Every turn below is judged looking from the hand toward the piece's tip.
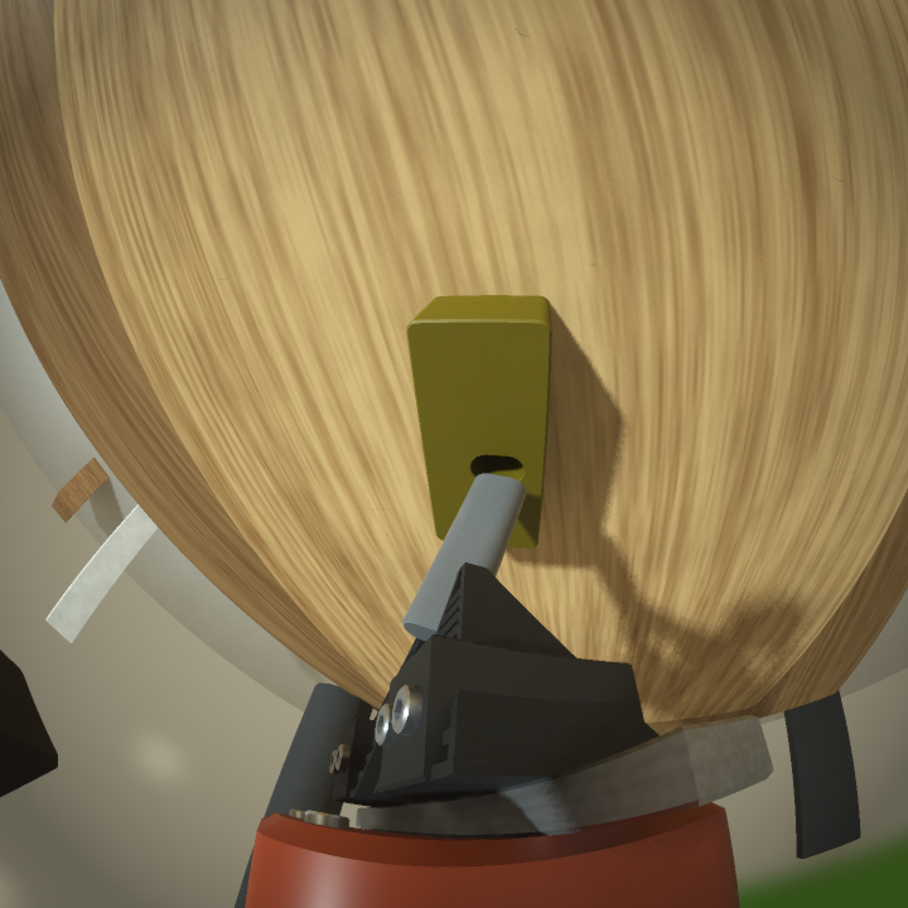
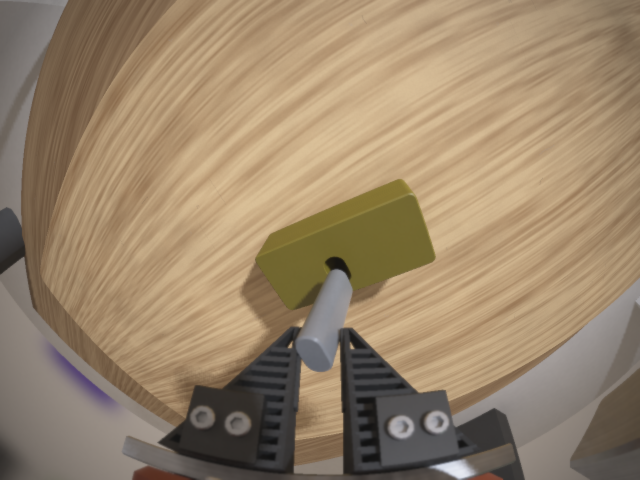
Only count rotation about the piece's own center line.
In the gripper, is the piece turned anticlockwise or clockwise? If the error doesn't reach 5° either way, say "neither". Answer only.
Anticlockwise
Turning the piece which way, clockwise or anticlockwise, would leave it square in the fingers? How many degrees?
26° clockwise
